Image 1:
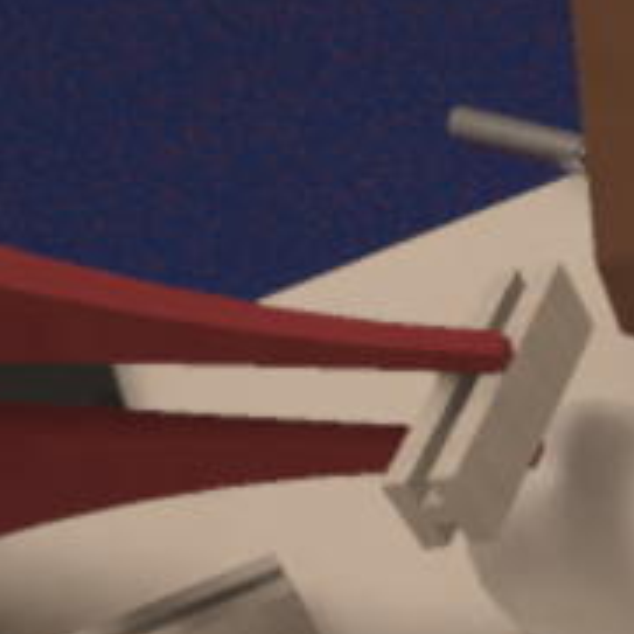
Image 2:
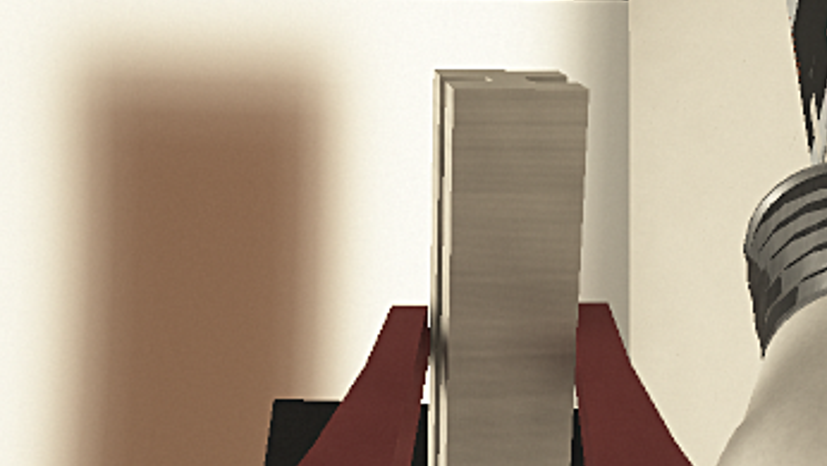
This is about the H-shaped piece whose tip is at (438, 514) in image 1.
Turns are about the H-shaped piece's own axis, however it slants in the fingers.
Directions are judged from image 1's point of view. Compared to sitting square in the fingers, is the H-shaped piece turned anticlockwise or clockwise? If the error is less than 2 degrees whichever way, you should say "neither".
anticlockwise
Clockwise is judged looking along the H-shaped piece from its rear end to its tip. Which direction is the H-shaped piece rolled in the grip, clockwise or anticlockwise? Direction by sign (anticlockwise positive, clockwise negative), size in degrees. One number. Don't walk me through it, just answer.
-11
